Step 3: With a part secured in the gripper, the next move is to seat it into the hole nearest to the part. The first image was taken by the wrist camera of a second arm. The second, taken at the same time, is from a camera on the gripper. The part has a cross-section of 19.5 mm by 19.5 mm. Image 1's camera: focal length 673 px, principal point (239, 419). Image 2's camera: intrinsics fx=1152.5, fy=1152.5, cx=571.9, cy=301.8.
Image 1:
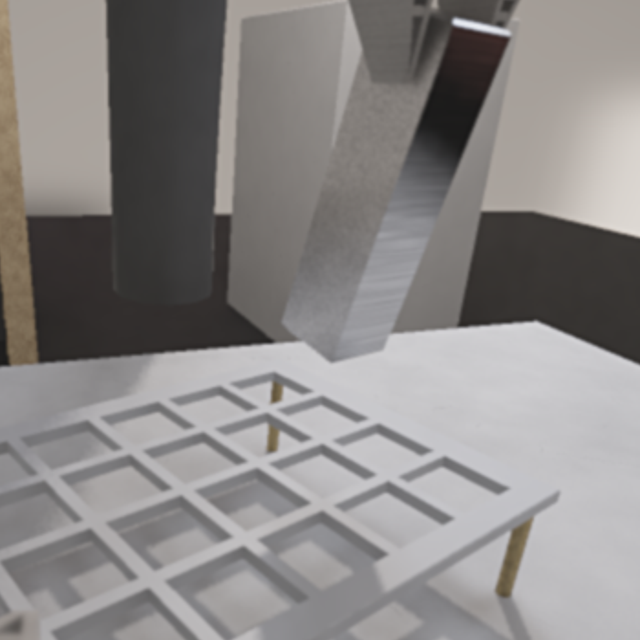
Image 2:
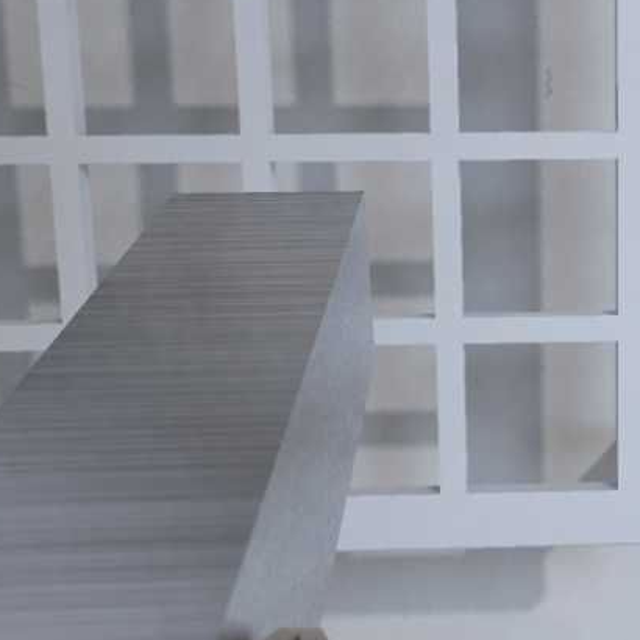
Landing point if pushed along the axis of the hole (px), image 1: (315, 470)
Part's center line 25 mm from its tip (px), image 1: (362, 250)
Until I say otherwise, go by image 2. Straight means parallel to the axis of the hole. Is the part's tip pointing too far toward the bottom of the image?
No
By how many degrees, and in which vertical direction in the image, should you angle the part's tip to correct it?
14° down
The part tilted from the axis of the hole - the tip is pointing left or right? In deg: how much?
1 degree left
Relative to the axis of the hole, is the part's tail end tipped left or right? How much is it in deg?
1 degree right
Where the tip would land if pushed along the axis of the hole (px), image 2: (336, 238)
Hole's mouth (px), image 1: (322, 469)
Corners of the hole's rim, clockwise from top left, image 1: (267, 463), (322, 443), (378, 474), (322, 498)
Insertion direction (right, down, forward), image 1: [-0.05, 0.90, 0.44]
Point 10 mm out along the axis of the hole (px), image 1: (326, 438)
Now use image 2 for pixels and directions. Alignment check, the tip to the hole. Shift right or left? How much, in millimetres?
2.4 mm right
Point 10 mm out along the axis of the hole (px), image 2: (343, 248)
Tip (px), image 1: (331, 339)
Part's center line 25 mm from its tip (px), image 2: (232, 382)
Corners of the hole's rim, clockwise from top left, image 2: (269, 161), (431, 160), (435, 318), (277, 320)
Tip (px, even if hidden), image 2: (279, 276)
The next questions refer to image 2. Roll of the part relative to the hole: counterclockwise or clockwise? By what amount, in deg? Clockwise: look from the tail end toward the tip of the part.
0 degrees
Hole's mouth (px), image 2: (353, 241)
